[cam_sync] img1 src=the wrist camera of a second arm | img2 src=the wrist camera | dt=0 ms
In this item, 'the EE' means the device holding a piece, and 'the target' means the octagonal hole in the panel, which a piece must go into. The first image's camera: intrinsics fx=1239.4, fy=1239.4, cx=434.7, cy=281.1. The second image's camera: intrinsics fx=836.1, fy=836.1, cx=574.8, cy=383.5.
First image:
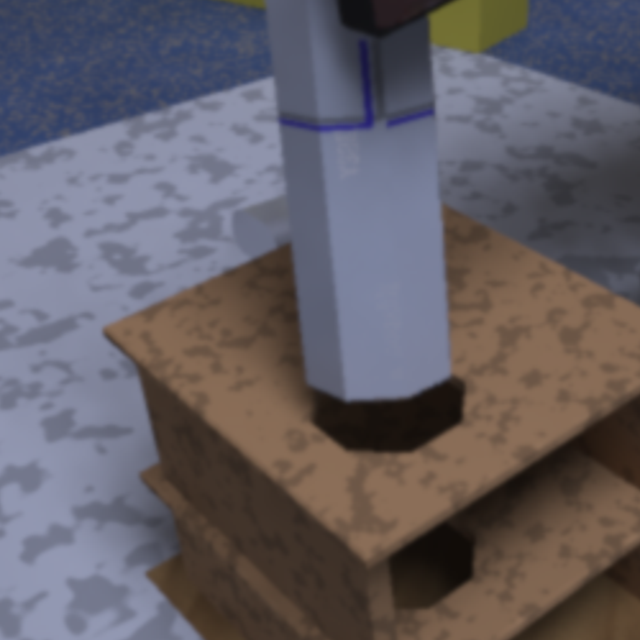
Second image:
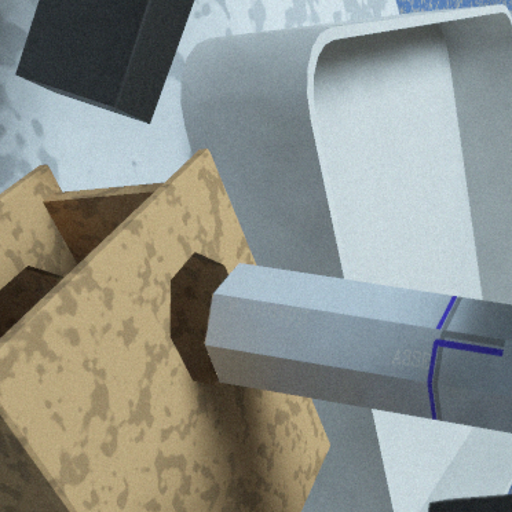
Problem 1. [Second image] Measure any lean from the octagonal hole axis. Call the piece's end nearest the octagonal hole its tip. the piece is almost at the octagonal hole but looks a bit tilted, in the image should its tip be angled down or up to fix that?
its tip should be angled down.
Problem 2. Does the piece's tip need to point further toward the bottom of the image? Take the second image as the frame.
Yes
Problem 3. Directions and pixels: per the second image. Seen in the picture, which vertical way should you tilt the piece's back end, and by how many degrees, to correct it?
Up, 12.3°
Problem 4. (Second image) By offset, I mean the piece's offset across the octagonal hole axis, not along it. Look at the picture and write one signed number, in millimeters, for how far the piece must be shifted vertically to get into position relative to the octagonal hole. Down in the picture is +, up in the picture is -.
-1 mm
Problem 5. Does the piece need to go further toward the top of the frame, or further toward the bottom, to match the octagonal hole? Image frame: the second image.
Further toward the top
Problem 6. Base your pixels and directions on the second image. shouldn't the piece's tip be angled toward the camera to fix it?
yes
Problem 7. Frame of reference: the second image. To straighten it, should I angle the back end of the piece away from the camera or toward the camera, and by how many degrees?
Away from the camera, 1.7 degrees
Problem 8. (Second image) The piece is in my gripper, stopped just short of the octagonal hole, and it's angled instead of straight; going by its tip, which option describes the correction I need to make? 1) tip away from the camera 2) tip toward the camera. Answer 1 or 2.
2
